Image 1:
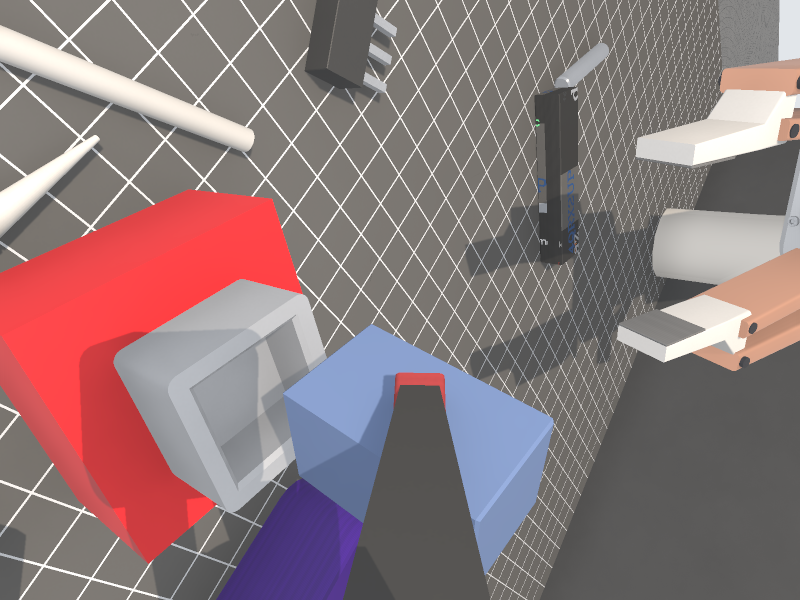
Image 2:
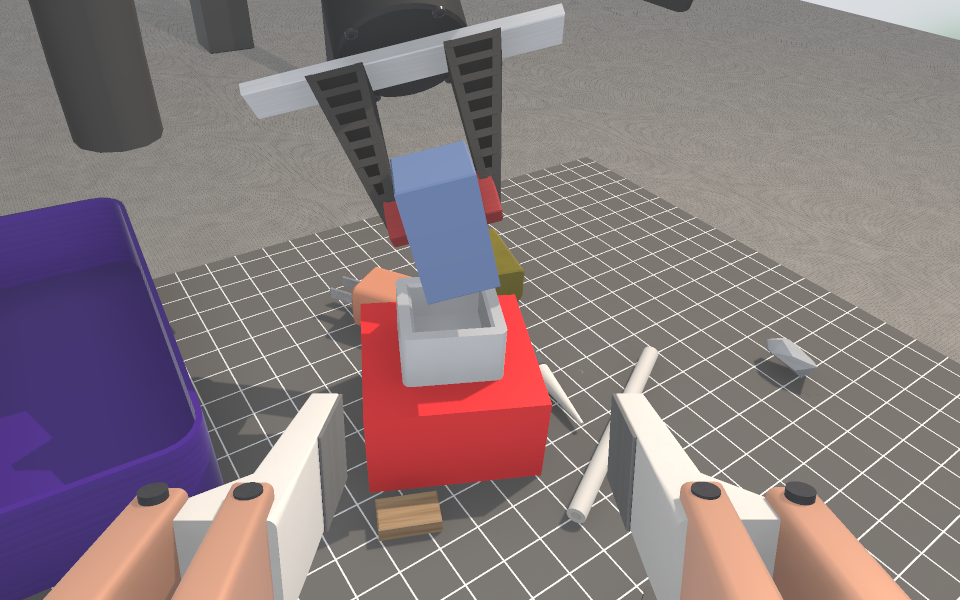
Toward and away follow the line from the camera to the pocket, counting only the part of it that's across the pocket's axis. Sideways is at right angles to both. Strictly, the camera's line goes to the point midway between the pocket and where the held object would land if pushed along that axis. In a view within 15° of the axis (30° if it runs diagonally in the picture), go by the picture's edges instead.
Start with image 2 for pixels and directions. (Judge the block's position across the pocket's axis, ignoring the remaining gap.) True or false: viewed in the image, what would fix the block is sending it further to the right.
False

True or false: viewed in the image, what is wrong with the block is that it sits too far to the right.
True

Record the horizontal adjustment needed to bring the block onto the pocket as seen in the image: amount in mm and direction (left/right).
4.0 mm left

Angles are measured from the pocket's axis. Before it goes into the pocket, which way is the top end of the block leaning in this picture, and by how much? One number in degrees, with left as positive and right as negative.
13°

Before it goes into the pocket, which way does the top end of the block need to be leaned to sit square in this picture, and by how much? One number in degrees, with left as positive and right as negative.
-13°

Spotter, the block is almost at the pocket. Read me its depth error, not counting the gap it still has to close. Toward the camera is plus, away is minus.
+5.8 mm

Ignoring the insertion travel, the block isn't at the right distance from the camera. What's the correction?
Move it farther from the camera.
